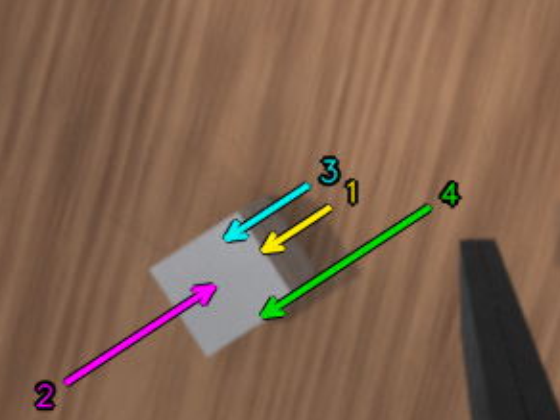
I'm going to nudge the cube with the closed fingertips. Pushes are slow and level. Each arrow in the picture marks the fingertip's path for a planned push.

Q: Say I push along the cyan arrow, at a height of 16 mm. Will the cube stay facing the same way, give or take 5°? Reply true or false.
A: false
